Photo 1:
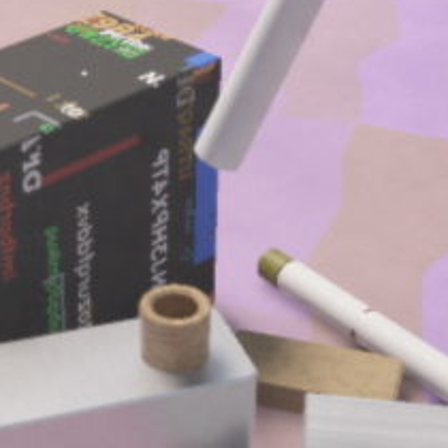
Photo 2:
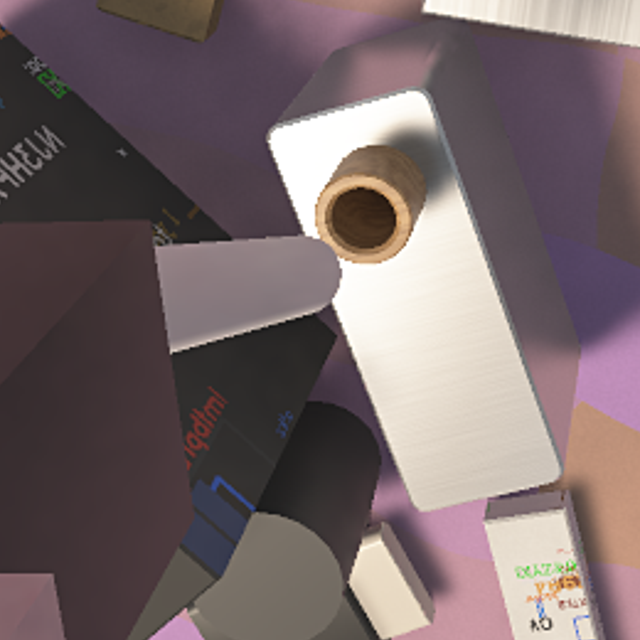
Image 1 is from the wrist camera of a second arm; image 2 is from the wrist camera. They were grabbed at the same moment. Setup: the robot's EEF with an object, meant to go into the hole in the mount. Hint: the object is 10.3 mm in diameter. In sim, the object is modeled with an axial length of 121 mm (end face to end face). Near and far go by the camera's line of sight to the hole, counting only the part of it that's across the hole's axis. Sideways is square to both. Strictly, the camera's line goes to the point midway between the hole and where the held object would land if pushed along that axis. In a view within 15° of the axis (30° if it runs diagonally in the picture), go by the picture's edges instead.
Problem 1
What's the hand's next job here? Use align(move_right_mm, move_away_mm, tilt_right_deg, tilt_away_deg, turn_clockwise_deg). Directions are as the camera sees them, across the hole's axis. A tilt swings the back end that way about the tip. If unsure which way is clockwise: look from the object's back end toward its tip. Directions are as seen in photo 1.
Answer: align(-8.2, -0.1, -23, -2, 0)
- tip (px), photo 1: [217, 157]
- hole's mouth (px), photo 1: [175, 304]
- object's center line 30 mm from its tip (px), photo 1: [278, 36]
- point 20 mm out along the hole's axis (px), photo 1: [177, 225]
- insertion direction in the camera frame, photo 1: [0.00, 0.92, 0.39]
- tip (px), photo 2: [303, 274]
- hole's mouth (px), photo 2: [362, 220]
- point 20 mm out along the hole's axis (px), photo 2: [333, 275]
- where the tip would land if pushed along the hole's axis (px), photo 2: [362, 171]
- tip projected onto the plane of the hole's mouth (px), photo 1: [213, 305]
